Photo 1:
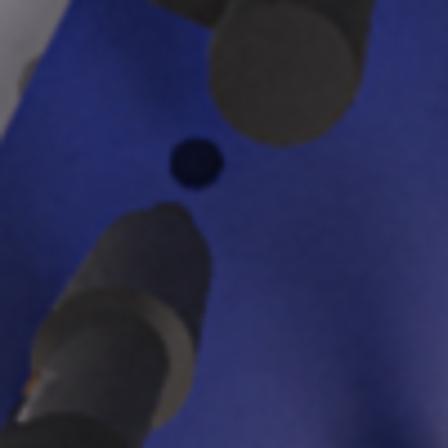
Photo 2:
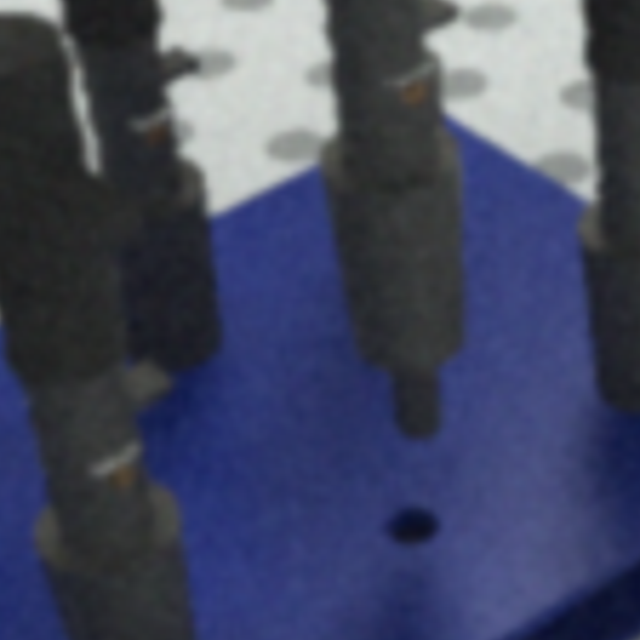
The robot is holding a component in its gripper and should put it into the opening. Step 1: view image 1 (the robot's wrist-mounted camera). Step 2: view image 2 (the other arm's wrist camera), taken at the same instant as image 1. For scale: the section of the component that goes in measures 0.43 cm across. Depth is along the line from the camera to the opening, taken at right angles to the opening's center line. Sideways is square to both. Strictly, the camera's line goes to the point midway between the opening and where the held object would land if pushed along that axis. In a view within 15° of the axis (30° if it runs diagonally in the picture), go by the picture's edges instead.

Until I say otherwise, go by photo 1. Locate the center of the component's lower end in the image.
(169,224)
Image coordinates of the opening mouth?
(196,164)
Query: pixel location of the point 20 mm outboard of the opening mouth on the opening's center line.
(165,241)
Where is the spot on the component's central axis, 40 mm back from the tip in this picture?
(86,430)
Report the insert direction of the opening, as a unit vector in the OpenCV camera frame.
[-0.02, -0.17, 0.99]
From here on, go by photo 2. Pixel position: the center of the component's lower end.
(419,425)
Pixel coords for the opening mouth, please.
(412,525)
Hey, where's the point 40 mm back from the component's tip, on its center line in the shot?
(377,40)
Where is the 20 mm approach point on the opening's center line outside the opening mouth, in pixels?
(392,356)
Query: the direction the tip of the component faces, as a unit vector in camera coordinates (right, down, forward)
[0.00, 0.77, 0.64]
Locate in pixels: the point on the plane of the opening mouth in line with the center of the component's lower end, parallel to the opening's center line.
(429,515)
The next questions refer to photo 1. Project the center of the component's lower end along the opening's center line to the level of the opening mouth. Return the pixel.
(186,182)
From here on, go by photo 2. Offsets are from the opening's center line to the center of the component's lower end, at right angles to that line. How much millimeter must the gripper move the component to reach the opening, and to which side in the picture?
2 mm to the left
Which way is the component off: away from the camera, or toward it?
away
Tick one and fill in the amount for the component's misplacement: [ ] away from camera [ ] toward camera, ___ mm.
Away from camera, 1 mm
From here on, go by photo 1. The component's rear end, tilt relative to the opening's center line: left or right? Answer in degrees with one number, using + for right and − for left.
0
